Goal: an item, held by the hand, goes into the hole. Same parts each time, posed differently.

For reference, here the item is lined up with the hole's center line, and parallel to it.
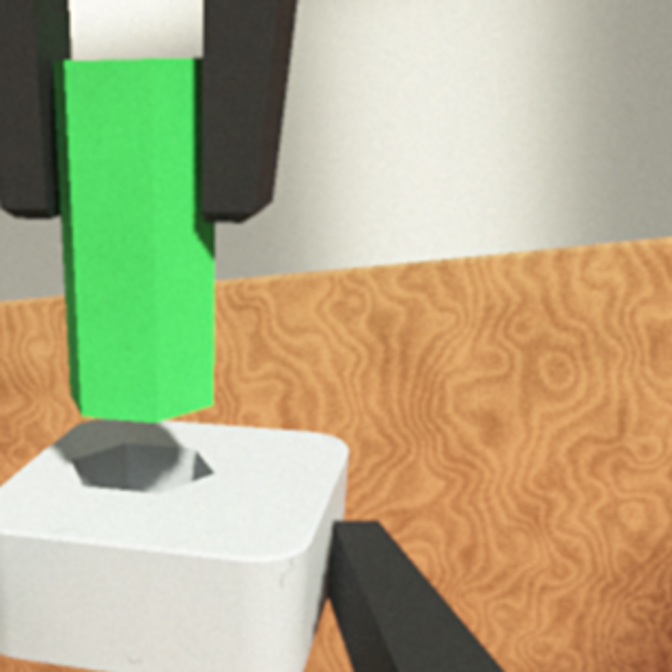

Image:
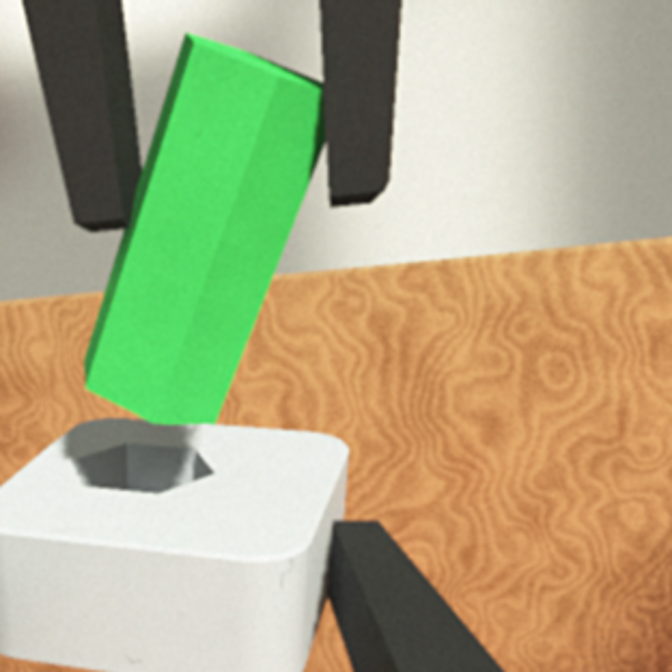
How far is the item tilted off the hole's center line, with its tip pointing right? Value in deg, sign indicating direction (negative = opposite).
-19
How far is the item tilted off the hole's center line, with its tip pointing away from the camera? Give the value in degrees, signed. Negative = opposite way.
6
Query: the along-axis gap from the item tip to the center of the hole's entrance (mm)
13.5

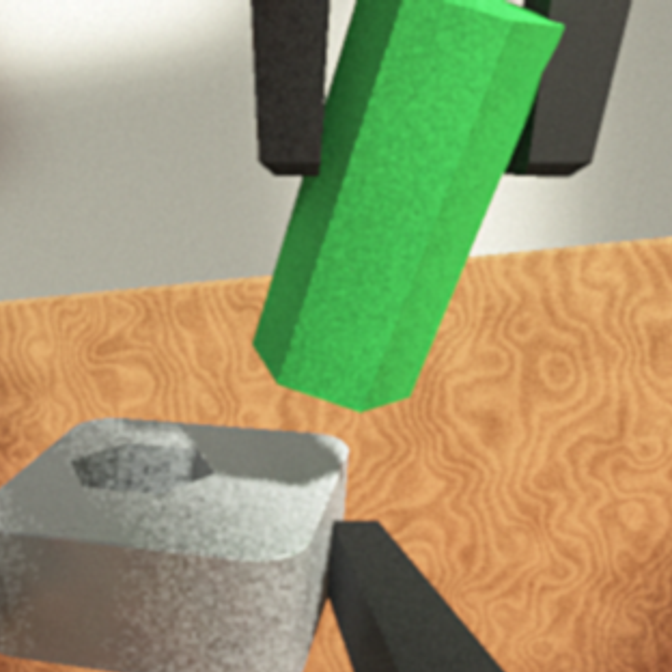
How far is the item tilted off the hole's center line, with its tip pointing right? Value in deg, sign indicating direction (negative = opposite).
-14
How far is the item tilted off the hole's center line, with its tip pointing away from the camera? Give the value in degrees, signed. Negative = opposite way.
10
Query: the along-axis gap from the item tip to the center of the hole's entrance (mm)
19.2

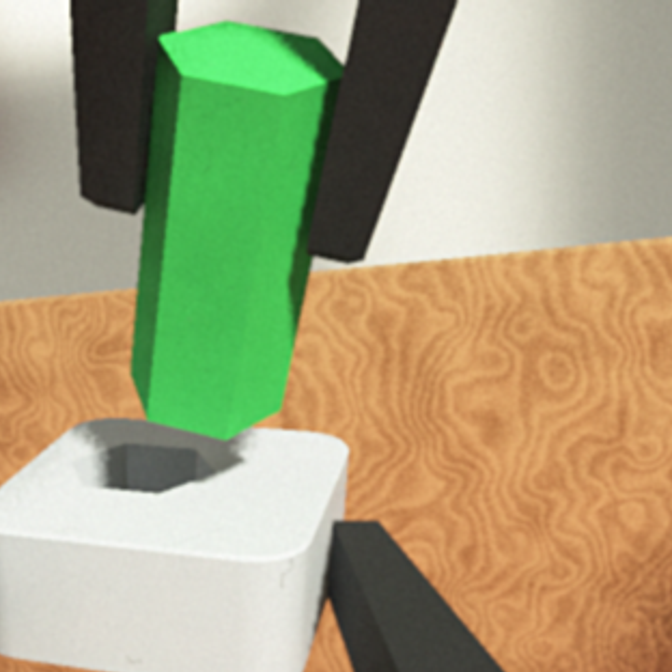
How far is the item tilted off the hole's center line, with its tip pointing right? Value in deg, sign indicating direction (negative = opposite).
-6
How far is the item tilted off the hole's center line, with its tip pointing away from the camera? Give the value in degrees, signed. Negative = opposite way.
19
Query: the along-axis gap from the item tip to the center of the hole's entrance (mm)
14.4

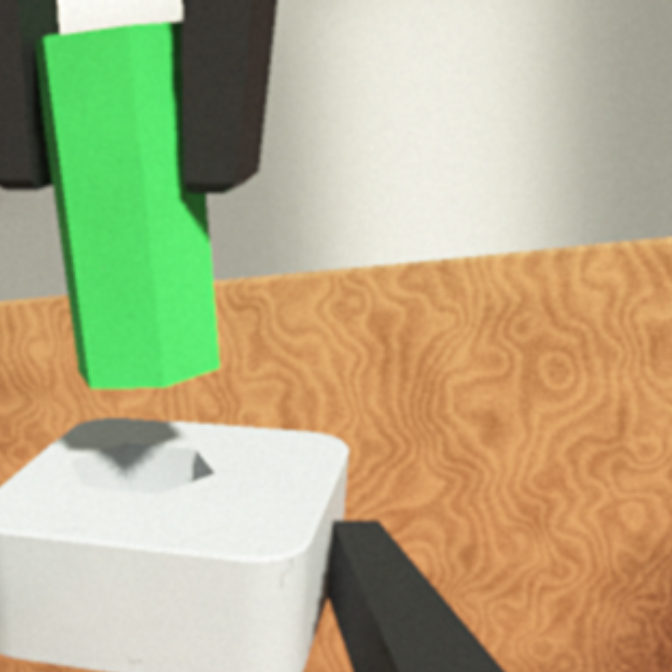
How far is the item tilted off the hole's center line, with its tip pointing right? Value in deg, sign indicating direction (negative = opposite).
5
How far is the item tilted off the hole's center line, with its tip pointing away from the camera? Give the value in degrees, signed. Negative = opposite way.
-1
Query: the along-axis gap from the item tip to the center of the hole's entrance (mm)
15.2

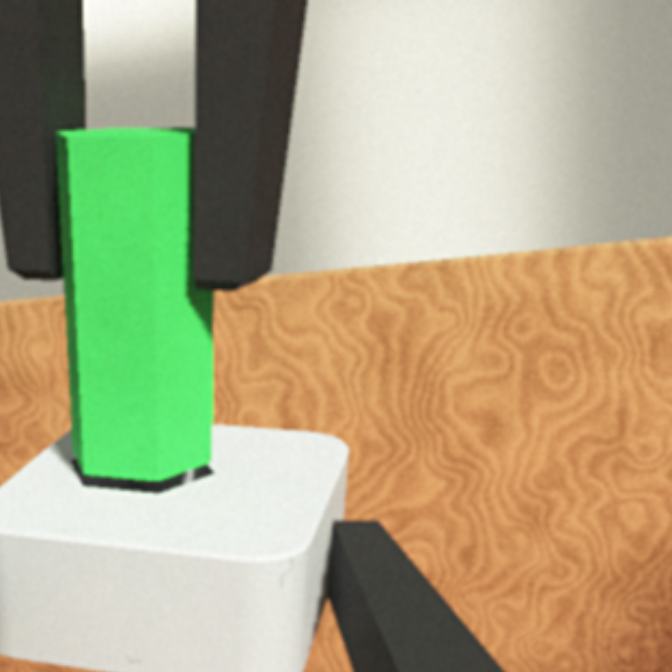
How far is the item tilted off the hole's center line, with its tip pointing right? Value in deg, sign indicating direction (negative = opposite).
0
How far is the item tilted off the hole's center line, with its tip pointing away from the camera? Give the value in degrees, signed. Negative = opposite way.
0
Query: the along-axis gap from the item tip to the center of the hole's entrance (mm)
2.1

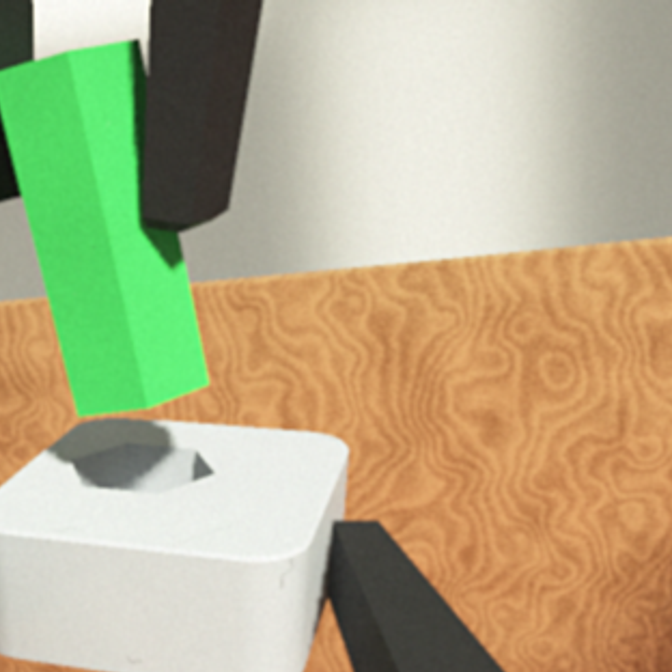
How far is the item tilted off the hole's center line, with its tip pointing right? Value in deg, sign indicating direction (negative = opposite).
11
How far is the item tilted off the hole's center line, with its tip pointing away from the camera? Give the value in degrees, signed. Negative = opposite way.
-5
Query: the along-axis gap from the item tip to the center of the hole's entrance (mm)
12.5

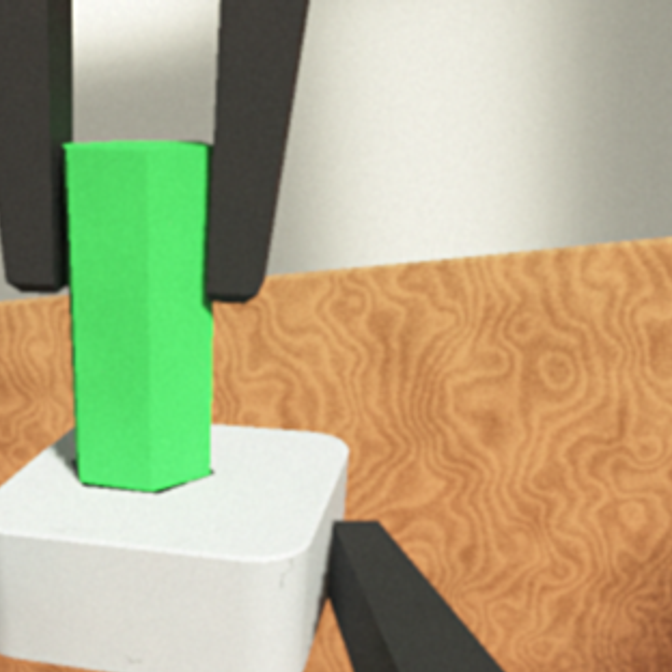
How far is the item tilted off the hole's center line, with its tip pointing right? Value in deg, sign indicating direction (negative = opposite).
0
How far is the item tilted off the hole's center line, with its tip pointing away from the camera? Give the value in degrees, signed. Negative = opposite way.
-1
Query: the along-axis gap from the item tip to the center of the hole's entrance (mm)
0.3
